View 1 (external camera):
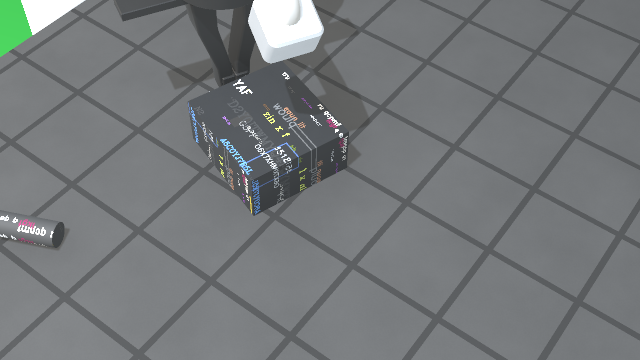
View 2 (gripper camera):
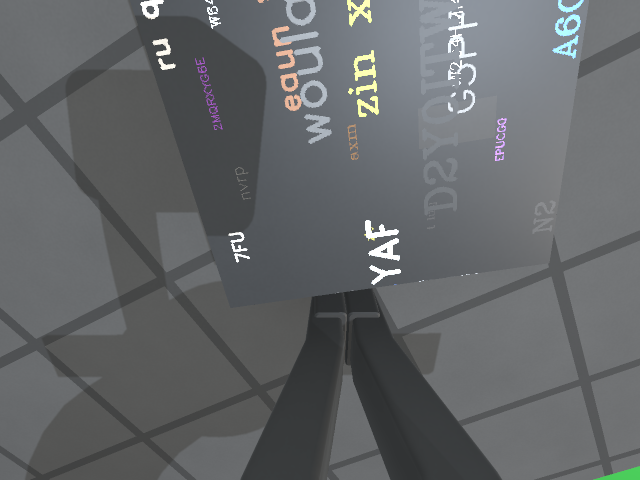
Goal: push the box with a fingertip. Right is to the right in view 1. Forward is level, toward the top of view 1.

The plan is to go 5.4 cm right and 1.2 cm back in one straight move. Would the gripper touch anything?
Yes
